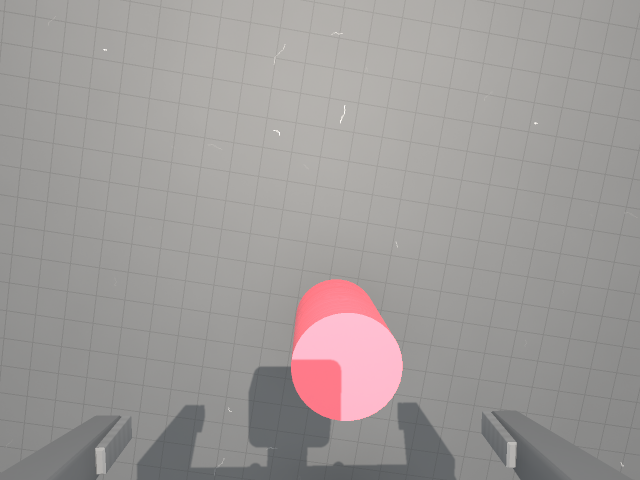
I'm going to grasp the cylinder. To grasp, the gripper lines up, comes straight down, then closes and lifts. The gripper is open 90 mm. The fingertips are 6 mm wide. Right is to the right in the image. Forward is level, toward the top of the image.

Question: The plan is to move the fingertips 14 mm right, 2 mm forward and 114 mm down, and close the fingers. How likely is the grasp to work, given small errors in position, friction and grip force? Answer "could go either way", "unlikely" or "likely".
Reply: could go either way

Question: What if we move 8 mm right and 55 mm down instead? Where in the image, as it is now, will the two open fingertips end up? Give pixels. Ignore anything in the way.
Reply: (211, 351) and (447, 349)

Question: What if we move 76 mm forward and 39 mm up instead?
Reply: (13, 78) and (591, 83)

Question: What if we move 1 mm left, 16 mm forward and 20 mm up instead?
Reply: (88, 399) and (516, 394)

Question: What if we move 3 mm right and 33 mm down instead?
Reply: (181, 374) and (452, 371)

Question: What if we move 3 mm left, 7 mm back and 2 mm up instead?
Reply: (119, 458) and (472, 453)
